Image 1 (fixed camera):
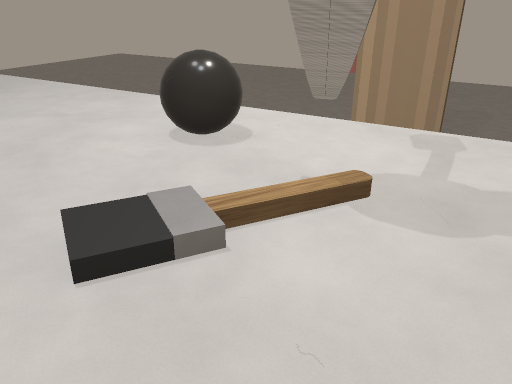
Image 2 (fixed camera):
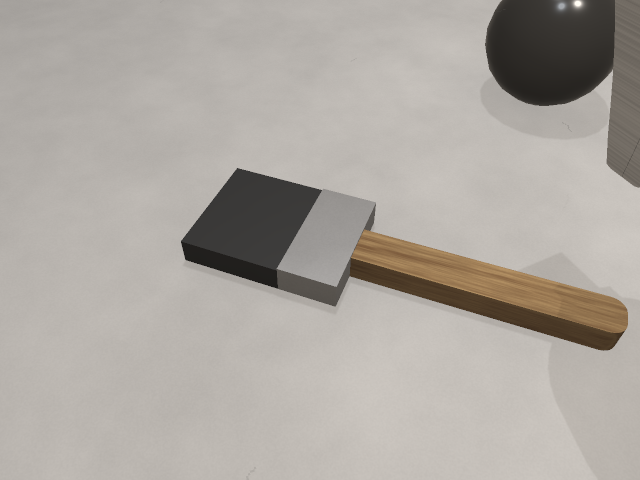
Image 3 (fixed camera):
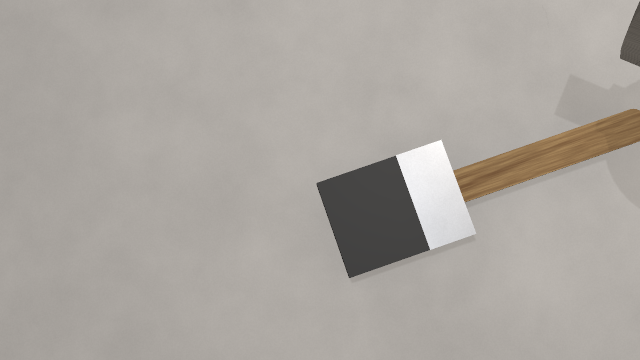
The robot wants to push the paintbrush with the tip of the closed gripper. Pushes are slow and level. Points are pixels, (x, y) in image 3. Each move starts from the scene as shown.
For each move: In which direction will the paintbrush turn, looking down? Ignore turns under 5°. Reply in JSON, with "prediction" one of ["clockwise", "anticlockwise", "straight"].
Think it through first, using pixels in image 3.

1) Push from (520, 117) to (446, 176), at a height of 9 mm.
Center of mass: (452, 188)
Looking along the push, its line passes 7 mm right of the center of mass.
The fingertip meets that side 71° from head-on, so it slides along it, and the force ends up near the center of mass.
Answer: {"prediction": "straight"}

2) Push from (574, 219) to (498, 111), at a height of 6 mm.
Center of mass: (452, 188)
Looking along the push, its line passes 45 mm right of the center of mass.
Pushing on the right turns it counterclockwise.
Answer: {"prediction": "anticlockwise"}
